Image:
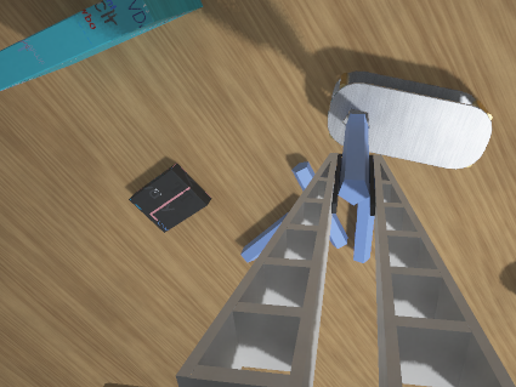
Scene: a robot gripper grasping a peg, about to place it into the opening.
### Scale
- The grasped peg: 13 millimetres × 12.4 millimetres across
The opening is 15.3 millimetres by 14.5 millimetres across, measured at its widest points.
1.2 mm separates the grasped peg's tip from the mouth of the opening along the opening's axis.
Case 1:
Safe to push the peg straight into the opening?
Not yet. Turn the peg 11° clockwise, as seen from its rear end. Then guide it straight in.
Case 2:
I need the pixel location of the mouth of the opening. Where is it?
(356, 121)
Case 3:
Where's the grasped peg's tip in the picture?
(357, 122)
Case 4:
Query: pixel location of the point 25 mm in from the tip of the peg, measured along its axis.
(356, 142)
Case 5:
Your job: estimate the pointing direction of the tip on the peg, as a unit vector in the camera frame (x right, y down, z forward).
[0.11, -0.43, 0.89]
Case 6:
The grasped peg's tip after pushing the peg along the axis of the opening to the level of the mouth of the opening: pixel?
(357, 122)
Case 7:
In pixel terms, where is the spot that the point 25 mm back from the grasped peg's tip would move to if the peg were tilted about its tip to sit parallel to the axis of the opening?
(356, 142)
